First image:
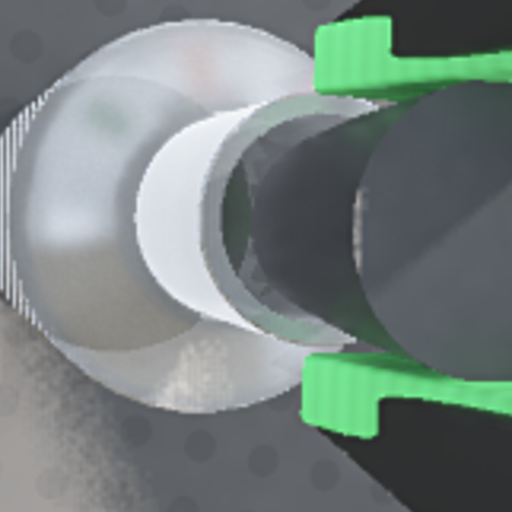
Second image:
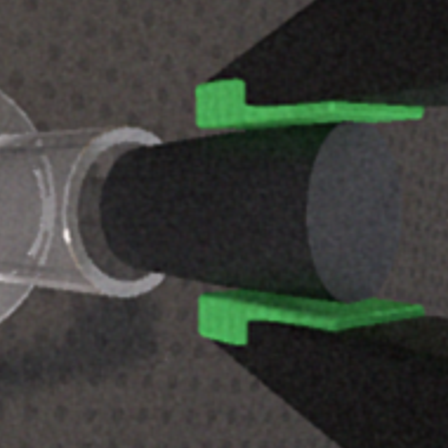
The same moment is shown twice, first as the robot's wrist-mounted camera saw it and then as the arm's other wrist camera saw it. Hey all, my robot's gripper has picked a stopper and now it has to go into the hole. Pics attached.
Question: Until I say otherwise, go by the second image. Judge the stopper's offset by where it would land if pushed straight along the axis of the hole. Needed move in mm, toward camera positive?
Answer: -0.7 mm
